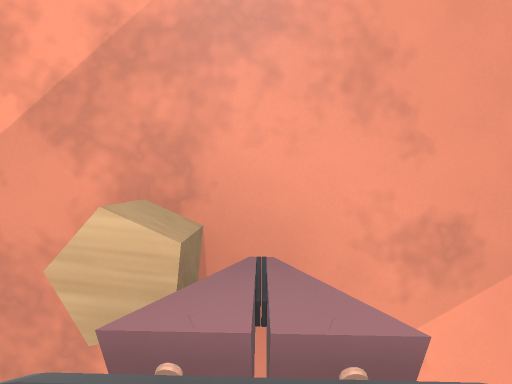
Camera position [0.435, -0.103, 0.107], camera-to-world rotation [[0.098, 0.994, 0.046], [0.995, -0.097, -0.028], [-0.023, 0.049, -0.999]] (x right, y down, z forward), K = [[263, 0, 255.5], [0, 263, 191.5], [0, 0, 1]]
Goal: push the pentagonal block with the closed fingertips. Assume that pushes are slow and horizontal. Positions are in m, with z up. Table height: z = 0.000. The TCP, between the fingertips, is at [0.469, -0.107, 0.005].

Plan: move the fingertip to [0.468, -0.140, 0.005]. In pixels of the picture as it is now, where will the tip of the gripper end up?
[177, 272]

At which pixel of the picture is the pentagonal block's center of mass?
[139, 264]

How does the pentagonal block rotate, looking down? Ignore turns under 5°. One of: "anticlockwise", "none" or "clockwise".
clockwise

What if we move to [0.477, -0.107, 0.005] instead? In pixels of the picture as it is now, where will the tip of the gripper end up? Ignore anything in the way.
[263, 287]
